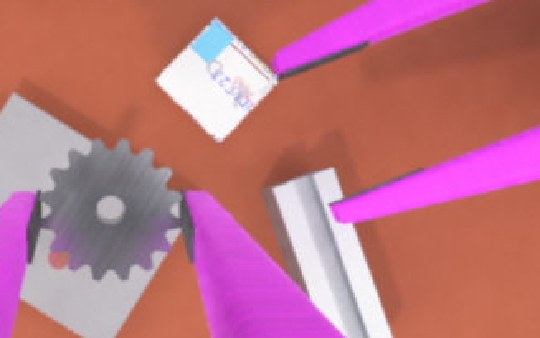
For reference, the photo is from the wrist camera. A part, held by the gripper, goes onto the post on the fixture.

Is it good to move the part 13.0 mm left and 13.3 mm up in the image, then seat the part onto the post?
No. That move goes the wrong way. Swing the part's tail end 3° up in the image, pivoting on its leading end. Move the part 13.0 mm left and 13.3 mm down in the image. Then slide it straight on.

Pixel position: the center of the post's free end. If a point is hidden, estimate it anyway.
[58, 258]

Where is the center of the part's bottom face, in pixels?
[110, 206]

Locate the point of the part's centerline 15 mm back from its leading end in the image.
[110, 209]

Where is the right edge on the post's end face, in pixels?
[69, 258]

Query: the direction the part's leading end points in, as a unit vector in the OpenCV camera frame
[-0.01, -0.03, 1.00]

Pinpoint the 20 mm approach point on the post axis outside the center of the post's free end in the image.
[54, 264]

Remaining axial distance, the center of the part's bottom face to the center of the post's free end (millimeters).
Can't tell exactly when looking along the axis: about 5 to 26 mm. A side view would settle it.

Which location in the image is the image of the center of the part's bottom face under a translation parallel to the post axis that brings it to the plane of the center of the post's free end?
[109, 206]

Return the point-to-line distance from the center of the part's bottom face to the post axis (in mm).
18.6 mm
